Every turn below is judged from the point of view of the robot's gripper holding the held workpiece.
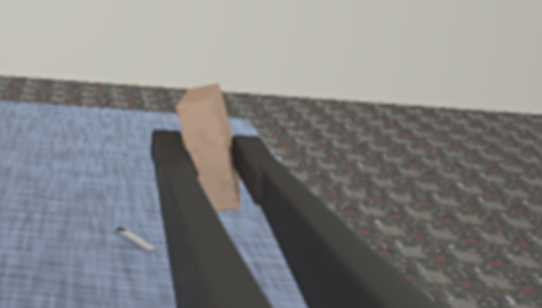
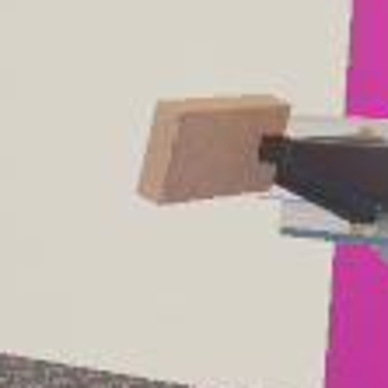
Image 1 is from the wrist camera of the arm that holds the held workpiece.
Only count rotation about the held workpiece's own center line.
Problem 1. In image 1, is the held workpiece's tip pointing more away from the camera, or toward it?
Away
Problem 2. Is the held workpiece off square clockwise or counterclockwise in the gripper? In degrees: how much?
Counterclockwise, 16 degrees
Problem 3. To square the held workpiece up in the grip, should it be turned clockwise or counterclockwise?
Clockwise
